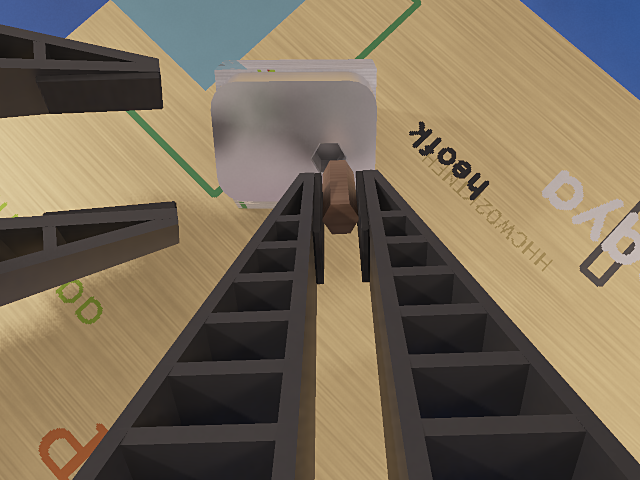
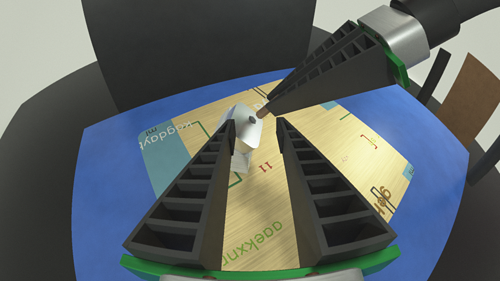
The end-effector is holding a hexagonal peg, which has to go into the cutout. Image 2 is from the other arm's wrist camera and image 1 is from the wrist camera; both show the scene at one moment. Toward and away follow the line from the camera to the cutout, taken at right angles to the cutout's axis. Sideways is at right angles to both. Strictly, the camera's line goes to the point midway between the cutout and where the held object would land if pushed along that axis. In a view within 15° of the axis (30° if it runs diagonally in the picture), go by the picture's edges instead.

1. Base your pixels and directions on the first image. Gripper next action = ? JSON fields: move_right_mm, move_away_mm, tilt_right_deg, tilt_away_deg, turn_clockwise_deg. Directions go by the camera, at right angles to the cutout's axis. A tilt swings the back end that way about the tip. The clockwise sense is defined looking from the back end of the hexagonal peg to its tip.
{"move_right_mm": -2.8, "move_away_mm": -2.4, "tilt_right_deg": 0, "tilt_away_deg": 0, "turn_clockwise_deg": 3}
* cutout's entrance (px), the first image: (329, 158)
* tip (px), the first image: (338, 173)
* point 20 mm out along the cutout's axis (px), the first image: (329, 178)
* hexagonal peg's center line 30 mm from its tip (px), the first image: (340, 208)
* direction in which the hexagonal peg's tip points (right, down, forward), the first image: [0.01, -0.44, 0.90]
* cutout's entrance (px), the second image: (252, 119)
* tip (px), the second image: (258, 115)
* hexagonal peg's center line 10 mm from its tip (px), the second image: (264, 111)
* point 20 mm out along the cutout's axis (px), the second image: (263, 110)
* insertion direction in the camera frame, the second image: [-0.62, 0.45, 0.65]
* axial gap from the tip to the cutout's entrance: 8 mm
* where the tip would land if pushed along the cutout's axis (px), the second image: (254, 119)
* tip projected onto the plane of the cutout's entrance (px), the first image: (337, 165)
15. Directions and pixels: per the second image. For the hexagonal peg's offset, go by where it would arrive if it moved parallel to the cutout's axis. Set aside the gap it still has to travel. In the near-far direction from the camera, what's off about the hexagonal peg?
It's too far from the camera.
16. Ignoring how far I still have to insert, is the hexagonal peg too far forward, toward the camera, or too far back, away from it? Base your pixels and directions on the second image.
It's too far back.
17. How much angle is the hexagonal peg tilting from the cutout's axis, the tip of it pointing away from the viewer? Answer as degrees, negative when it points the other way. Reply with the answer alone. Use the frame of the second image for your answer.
0
